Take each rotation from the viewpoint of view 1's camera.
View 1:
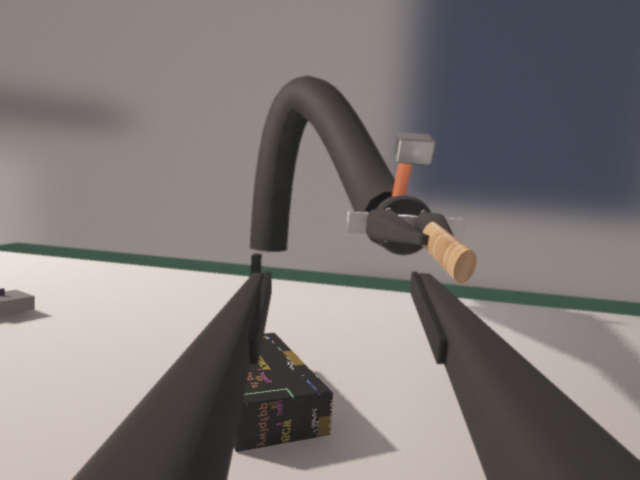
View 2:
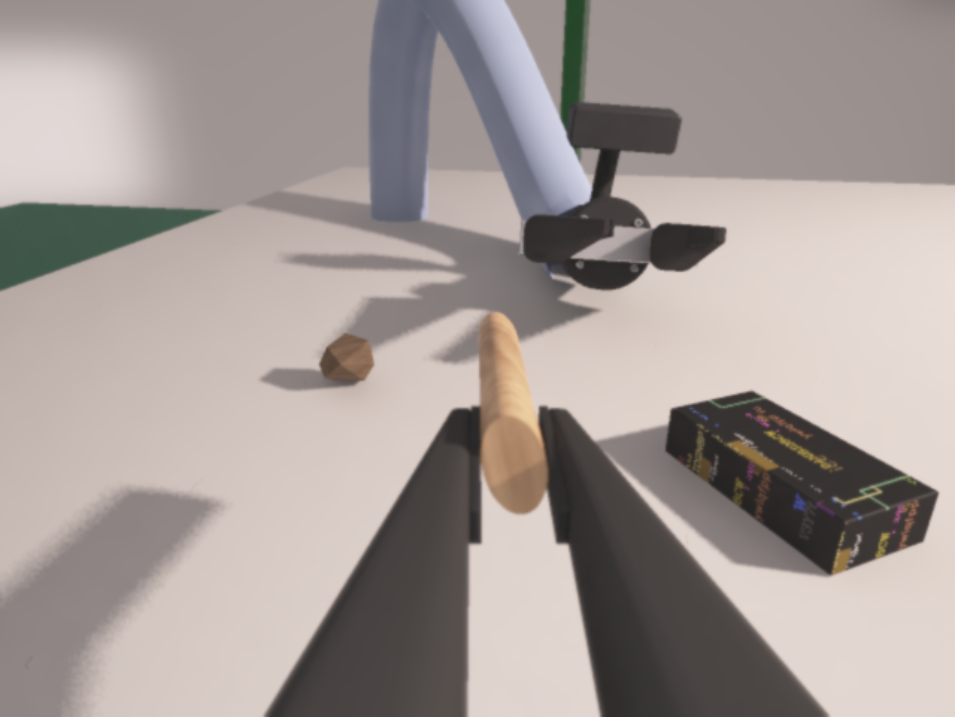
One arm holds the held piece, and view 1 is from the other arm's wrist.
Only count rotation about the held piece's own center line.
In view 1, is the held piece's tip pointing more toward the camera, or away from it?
Toward
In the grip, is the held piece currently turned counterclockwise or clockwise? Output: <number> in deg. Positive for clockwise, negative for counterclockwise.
12
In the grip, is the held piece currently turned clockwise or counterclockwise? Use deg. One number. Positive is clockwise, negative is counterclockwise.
12
